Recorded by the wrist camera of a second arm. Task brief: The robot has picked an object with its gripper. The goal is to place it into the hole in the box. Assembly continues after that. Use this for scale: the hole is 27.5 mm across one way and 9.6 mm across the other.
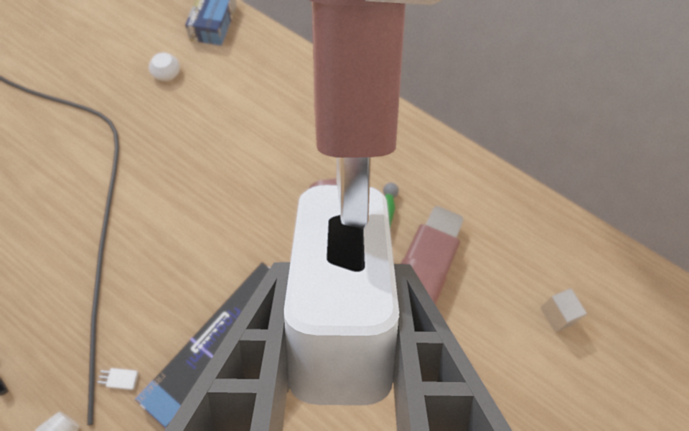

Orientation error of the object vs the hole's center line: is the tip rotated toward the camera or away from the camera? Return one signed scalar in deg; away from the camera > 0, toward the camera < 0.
0

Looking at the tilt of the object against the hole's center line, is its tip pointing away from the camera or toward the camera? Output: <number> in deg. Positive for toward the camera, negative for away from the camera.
0

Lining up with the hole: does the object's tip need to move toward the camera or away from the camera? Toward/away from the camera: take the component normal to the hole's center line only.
Toward

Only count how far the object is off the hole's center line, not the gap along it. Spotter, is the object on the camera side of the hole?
No

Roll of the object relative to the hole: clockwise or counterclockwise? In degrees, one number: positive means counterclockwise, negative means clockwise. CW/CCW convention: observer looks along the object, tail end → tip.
4

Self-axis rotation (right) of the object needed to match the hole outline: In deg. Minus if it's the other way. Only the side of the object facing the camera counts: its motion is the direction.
-4

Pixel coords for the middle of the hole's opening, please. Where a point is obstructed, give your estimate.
[345, 239]

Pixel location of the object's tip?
[350, 206]

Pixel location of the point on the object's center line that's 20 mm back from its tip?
[352, 133]

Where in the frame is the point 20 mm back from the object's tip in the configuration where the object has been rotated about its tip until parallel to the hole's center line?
[352, 133]

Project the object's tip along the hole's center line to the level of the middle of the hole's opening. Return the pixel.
[350, 234]

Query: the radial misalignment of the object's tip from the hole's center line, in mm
3
